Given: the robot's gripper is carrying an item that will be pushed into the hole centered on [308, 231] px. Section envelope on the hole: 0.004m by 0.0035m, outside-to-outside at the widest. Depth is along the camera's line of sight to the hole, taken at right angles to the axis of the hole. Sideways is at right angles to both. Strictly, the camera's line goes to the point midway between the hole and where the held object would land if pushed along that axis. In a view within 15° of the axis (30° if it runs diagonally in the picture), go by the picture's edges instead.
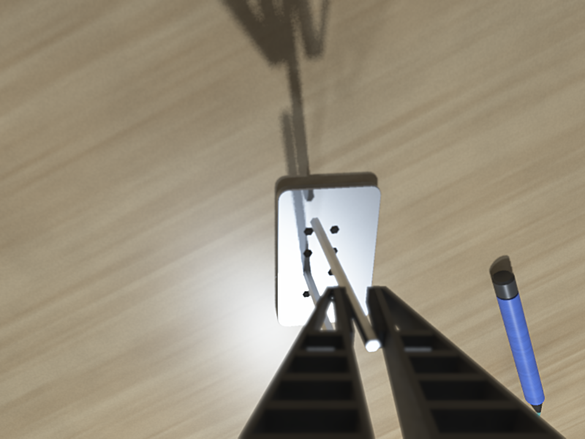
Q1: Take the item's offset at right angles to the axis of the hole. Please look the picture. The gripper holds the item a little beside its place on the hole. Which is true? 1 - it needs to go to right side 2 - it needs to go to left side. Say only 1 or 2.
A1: 2
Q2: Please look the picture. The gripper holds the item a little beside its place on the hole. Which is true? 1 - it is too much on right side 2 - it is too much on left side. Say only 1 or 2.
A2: 1
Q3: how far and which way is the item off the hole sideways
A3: 3.5 mm right
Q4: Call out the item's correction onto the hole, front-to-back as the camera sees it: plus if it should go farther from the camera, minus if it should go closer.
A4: +6.4 mm
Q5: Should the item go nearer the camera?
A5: No
